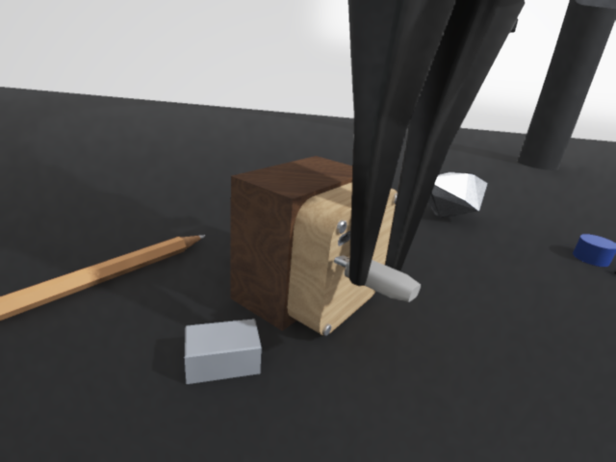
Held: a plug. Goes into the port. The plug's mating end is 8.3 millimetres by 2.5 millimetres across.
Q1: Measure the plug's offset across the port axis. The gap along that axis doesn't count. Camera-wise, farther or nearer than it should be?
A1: Nearer
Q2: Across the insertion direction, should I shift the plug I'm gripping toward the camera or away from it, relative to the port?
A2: I should shift it away from the camera.
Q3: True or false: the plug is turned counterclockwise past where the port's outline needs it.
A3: False
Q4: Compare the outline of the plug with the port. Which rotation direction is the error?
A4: Clockwise
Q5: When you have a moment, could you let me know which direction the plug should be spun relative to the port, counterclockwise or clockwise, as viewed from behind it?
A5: Counterclockwise
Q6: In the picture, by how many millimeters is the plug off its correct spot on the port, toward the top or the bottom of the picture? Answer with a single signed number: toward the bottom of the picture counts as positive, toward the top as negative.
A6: +9 mm
